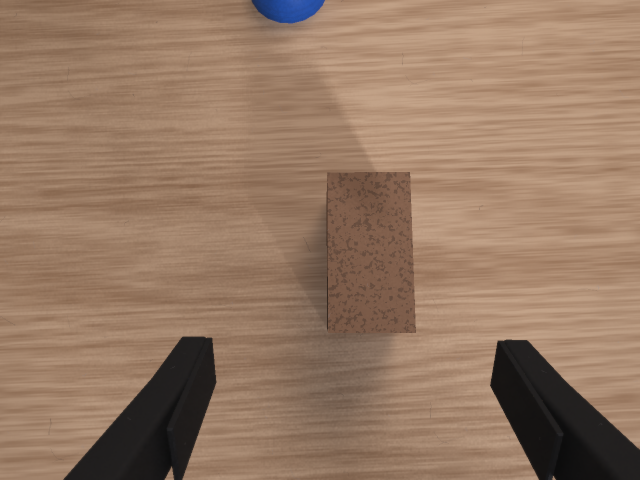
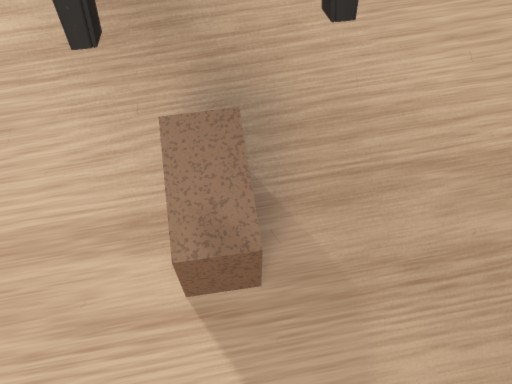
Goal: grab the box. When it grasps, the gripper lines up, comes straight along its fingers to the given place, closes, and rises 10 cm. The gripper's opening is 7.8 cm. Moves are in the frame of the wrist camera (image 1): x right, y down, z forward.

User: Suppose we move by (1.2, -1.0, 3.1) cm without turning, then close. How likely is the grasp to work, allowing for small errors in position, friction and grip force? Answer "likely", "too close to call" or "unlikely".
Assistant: unlikely
